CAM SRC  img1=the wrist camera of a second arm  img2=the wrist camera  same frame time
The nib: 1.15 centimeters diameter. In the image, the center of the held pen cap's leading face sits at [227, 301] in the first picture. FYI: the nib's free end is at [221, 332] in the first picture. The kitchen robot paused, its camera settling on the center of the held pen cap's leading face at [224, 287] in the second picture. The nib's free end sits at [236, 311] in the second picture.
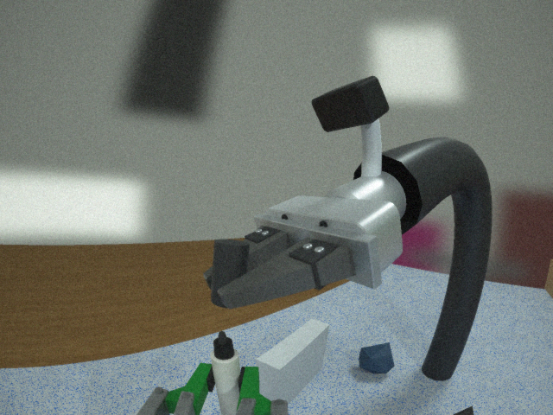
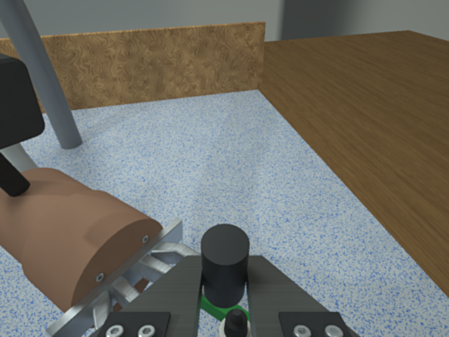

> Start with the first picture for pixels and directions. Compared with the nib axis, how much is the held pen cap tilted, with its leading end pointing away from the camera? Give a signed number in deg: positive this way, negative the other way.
-2
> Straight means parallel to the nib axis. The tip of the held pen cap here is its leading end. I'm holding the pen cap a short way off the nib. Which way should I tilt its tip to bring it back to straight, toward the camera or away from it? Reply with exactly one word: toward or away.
away
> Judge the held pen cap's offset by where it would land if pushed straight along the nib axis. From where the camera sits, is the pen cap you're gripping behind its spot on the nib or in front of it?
In front
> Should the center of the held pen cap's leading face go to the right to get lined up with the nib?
No
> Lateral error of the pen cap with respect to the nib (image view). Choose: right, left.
Right
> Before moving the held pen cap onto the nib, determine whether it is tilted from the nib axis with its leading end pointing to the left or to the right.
Left
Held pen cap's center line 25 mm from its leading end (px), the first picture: [231, 252]
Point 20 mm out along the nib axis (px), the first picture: [218, 299]
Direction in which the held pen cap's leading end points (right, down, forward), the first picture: [-0.10, 0.99, -0.01]
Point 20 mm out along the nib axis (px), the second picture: [238, 283]
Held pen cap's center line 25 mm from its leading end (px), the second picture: [225, 251]
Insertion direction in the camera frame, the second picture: [-0.01, 0.85, 0.53]
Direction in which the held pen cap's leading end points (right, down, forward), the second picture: [-0.01, 0.77, 0.63]
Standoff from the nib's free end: 21 mm
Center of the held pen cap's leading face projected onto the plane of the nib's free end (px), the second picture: [223, 317]
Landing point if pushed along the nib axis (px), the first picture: [230, 336]
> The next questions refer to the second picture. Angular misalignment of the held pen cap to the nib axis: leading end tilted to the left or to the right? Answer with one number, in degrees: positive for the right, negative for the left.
0
